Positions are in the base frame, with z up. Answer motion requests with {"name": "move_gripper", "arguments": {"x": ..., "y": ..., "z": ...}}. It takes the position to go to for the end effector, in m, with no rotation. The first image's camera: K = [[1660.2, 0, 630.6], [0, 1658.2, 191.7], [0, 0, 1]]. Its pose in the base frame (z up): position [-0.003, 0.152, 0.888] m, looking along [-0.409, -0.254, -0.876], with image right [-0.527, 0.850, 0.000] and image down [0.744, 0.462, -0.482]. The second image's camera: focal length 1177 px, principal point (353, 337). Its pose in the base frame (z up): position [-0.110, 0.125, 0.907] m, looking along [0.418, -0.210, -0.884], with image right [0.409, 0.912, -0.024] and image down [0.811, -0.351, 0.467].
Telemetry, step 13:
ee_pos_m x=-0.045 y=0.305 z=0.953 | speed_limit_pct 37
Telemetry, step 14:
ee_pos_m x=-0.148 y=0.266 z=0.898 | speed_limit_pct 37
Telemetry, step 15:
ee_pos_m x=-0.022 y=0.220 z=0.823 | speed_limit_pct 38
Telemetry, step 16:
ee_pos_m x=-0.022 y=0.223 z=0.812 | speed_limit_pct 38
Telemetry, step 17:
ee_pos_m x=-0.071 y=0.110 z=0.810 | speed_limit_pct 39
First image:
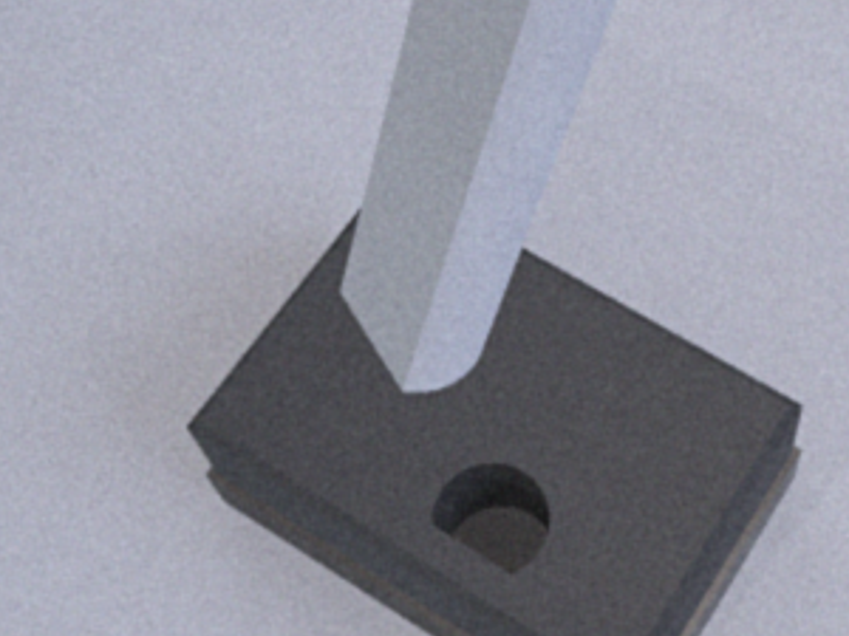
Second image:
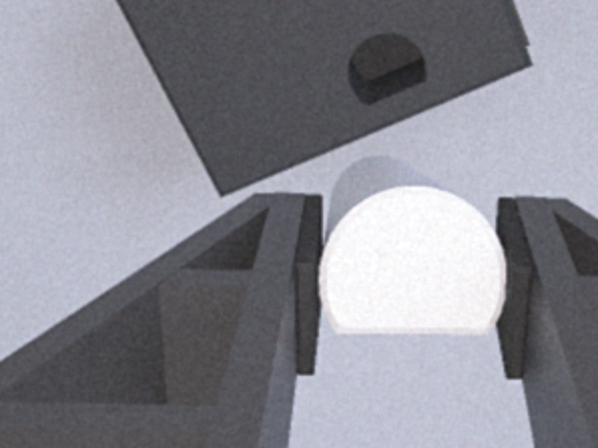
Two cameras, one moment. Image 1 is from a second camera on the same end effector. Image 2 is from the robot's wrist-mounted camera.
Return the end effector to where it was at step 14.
{"name": "move_gripper", "arguments": {"x": -0.148, "y": 0.266, "z": 0.898}}
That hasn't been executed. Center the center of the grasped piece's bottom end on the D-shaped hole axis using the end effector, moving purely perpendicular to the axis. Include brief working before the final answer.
Now at x=-0.071 y=0.110 z=0.810
Move by x=-0.002 y=0.003 z=0.000
x: -0.071 - 0.002 = -0.073
y: 0.110 + 0.003 = 0.113
z: 0.810 + 0.000 = 0.810
=> {"name": "move_gripper", "arguments": {"x": -0.073, "y": 0.113, "z": 0.810}}
